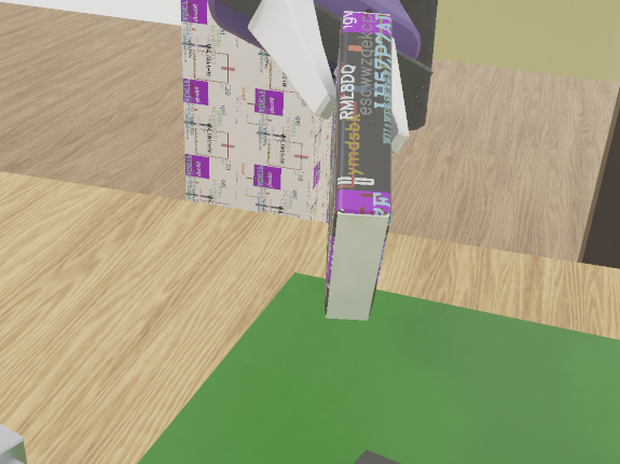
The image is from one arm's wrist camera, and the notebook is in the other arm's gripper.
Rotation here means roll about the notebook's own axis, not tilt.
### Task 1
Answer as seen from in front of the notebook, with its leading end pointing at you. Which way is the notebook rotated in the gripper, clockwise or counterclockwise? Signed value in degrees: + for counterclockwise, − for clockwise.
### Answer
31
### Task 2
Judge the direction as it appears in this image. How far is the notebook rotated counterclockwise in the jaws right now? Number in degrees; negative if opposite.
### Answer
31
